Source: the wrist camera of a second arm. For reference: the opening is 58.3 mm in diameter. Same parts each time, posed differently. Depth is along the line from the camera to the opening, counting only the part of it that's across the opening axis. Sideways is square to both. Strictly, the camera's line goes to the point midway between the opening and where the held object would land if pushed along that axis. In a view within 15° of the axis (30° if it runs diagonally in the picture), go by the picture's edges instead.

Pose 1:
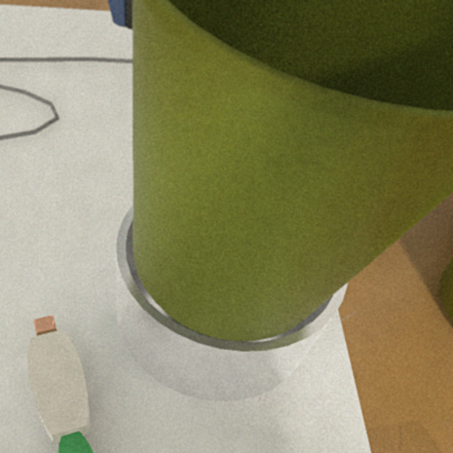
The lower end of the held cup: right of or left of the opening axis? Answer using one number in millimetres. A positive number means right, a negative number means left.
-0.2
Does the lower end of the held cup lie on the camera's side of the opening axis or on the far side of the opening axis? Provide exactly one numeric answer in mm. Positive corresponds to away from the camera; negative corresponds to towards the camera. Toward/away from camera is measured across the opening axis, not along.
-5.2
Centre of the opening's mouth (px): [231, 249]
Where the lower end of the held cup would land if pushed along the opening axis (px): [225, 262]

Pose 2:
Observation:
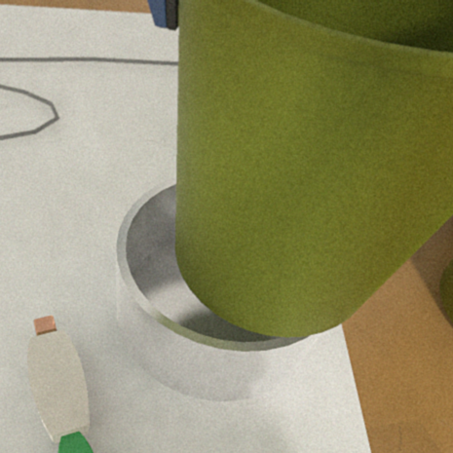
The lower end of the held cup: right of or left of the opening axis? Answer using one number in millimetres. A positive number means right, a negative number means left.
10.3
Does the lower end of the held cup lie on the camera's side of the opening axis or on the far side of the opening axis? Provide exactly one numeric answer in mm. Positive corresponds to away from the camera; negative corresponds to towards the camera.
-0.7
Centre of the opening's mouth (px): [231, 249]
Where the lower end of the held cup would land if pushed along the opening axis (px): [266, 263]

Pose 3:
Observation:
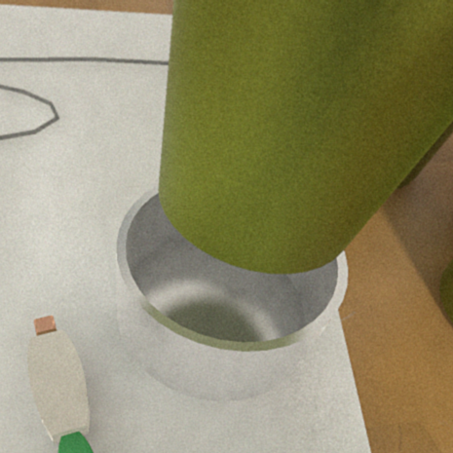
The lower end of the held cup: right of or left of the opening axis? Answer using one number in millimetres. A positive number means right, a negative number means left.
2.0
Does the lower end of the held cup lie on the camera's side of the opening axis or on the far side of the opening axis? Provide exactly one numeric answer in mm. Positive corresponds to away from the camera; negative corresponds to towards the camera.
6.4
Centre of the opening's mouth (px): [231, 249]
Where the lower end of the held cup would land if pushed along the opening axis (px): [243, 234]

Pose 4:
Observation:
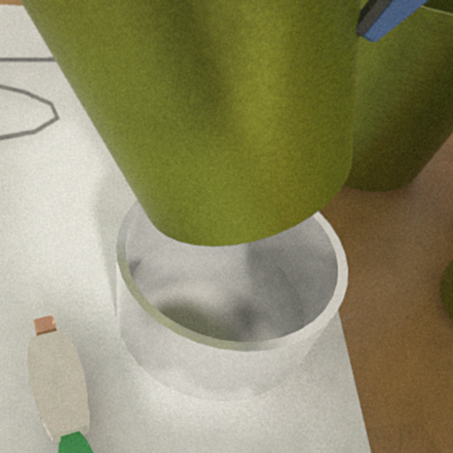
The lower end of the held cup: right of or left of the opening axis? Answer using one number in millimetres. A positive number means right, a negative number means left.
-3.1
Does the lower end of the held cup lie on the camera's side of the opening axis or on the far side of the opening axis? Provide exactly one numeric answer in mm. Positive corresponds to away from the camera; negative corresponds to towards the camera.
6.4
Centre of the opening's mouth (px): [231, 249]
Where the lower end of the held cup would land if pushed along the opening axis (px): [224, 229]
